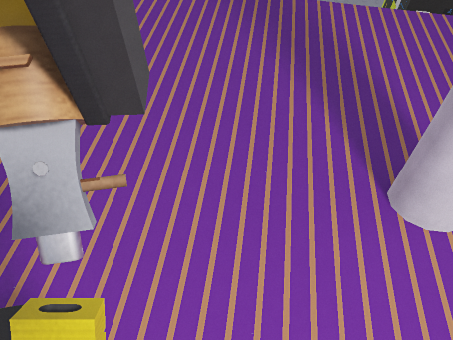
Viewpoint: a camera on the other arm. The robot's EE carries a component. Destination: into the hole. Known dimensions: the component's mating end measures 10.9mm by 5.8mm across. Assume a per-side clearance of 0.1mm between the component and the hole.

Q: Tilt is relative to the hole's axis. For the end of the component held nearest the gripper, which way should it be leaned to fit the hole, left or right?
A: right
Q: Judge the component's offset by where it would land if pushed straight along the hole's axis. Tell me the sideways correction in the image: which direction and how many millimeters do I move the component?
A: Left, 1 mm
